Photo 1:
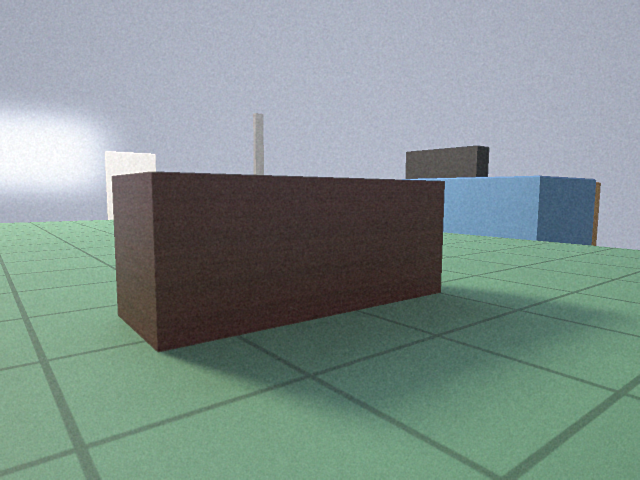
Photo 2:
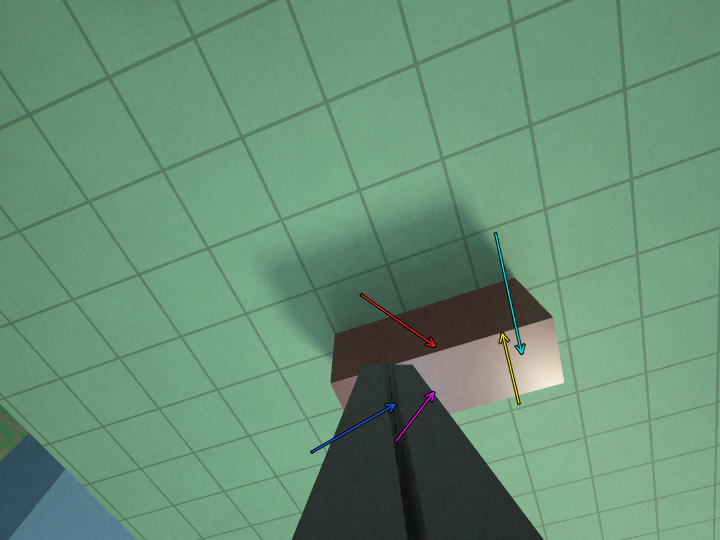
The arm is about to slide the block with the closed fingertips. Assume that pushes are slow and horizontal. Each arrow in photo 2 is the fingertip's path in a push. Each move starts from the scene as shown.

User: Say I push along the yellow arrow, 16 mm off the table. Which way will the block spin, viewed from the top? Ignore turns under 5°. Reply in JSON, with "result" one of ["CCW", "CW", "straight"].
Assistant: {"result": "CCW"}

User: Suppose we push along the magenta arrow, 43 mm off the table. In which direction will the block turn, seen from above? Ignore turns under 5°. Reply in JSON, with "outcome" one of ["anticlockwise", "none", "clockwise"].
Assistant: {"outcome": "clockwise"}

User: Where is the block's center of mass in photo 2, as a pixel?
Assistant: [438, 356]
